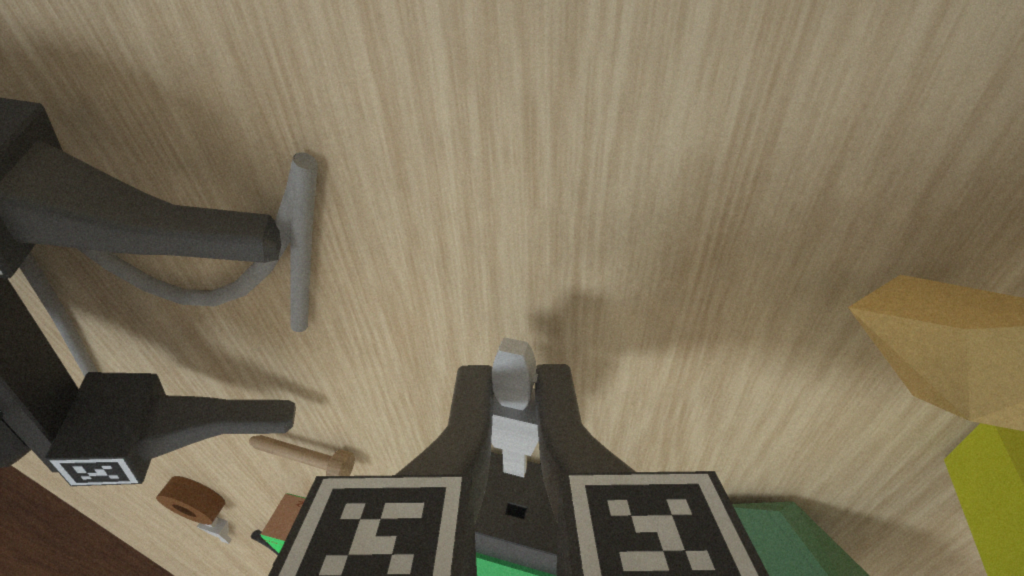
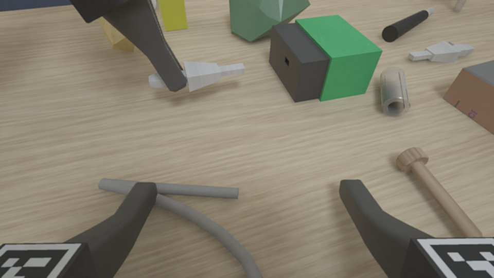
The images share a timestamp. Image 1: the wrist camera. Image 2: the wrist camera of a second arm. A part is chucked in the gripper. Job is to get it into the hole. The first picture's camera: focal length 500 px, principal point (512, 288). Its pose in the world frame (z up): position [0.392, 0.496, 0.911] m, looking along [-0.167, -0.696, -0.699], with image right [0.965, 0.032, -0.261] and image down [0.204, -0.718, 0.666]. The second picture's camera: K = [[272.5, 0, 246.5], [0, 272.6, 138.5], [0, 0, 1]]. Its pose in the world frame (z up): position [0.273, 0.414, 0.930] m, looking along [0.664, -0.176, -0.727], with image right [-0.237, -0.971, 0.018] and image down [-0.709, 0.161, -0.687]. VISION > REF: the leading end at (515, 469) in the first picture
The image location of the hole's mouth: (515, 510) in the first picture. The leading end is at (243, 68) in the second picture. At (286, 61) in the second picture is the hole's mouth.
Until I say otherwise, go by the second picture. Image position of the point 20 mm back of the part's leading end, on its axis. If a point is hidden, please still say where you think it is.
(201, 74)
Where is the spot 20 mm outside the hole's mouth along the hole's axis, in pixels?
(247, 67)
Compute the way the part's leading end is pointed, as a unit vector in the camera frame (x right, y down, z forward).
[0.96, -0.19, 0.21]
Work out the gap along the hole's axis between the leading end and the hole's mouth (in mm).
22.0 mm
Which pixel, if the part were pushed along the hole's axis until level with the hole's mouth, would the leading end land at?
(286, 61)
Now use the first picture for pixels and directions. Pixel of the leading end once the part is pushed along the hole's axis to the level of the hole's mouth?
(515, 510)
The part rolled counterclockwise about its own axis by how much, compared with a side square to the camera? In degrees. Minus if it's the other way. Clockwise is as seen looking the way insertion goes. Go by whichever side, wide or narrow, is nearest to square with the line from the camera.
-16
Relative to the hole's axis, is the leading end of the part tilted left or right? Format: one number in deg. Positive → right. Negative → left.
0
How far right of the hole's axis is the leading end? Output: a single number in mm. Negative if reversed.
0.0
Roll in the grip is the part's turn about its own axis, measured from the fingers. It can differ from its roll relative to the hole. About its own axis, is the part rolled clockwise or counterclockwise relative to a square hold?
clockwise
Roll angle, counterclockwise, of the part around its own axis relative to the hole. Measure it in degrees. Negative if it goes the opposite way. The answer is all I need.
0
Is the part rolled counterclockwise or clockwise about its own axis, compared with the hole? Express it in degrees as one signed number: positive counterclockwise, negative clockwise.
0
